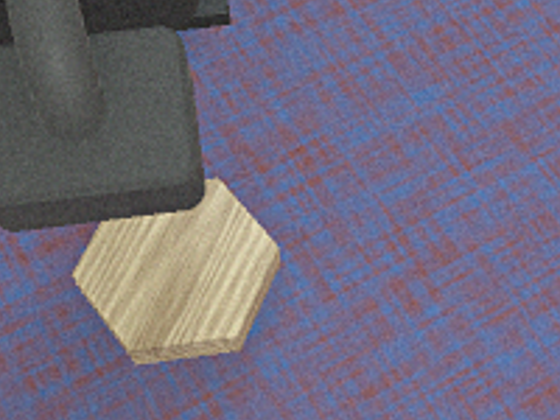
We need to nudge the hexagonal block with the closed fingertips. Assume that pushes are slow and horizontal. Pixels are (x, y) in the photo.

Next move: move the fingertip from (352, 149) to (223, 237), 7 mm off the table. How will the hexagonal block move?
It slides along with almost no turn.
